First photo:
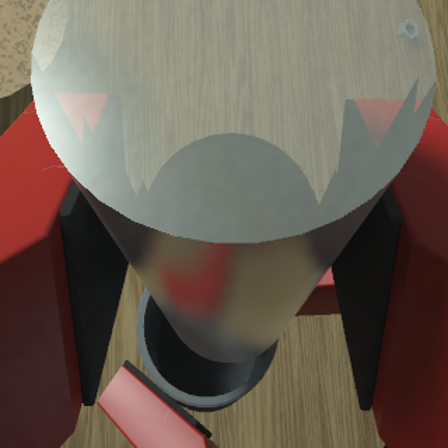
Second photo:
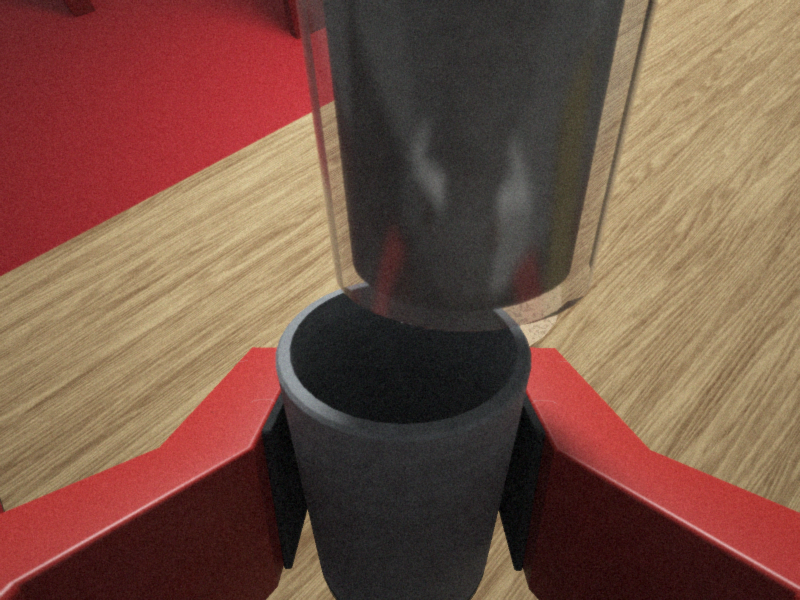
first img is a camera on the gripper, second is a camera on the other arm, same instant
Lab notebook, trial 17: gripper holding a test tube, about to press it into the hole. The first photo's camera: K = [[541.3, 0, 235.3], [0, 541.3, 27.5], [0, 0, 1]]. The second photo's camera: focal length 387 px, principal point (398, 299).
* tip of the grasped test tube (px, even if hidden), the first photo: (229, 288)
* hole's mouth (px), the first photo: (208, 319)
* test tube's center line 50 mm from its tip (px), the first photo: (230, 212)
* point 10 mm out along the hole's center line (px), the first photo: (209, 311)
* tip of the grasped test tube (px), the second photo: (457, 268)
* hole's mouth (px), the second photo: (403, 335)
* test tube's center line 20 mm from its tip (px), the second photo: (465, 37)
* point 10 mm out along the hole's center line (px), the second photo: (403, 259)
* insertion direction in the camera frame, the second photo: [0.01, 0.85, 0.52]
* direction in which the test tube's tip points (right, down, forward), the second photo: [0.04, 0.86, 0.51]
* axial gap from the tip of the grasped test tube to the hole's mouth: 9 mm
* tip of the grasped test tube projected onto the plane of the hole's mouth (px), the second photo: (451, 340)
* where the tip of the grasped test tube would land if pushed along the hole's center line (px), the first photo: (227, 297)
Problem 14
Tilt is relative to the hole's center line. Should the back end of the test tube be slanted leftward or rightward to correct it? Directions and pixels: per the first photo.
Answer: It should be slanted rightward.
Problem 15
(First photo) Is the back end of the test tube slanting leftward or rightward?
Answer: It slants leftward.
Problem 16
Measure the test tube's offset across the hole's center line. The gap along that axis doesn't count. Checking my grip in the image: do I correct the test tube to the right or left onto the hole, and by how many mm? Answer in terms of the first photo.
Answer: Left, 4 mm
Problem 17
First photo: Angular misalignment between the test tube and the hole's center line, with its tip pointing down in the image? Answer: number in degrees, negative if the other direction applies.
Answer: -1.3
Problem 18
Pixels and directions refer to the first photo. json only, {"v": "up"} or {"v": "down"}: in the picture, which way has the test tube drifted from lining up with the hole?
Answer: {"v": "up"}
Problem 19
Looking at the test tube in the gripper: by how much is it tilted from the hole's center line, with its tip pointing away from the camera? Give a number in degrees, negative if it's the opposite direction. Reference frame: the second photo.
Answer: -0.9
